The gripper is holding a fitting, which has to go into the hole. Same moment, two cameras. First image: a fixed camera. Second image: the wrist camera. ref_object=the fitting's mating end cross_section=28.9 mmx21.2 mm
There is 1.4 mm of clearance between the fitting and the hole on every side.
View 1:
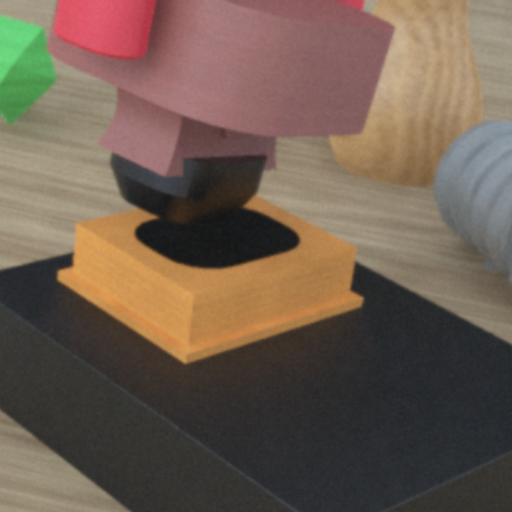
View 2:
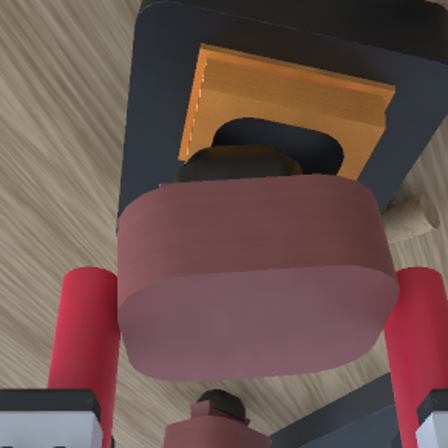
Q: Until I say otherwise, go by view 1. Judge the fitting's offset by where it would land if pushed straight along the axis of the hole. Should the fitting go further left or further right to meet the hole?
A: right
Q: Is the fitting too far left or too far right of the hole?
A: left
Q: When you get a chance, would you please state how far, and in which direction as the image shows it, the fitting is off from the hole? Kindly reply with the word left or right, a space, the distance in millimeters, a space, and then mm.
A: left 8.4 mm
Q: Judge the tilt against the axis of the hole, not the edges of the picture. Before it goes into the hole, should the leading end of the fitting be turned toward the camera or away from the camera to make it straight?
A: away
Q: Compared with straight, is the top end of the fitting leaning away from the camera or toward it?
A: Away
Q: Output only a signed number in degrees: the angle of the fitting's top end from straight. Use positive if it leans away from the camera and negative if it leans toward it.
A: 7.3
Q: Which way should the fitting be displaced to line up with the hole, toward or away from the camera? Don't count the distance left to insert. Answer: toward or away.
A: away
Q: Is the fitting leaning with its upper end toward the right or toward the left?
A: Its upper end is leaning toward the right.
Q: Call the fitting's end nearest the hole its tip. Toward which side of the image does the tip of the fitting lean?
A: Left
